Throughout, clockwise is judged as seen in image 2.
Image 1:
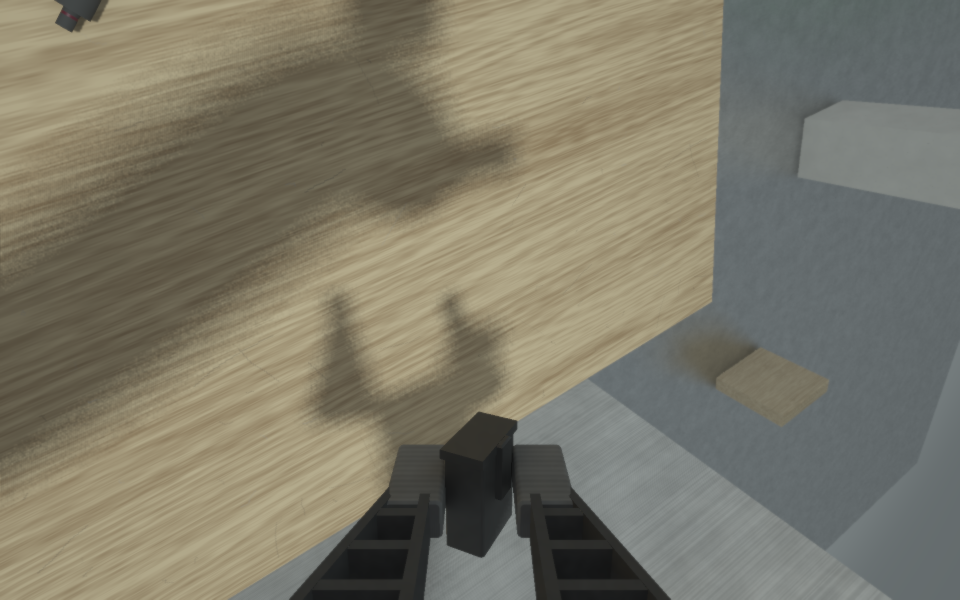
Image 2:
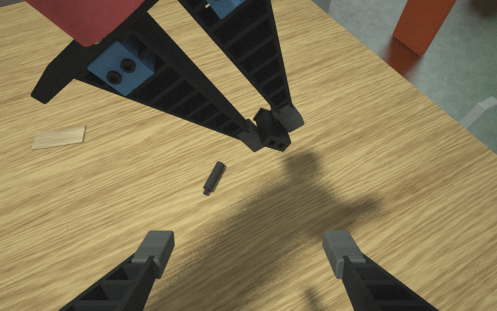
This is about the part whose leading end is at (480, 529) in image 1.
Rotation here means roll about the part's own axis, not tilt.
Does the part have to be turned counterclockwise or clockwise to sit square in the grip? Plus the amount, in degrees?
Clockwise, 26°
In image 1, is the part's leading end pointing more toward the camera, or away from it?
Away
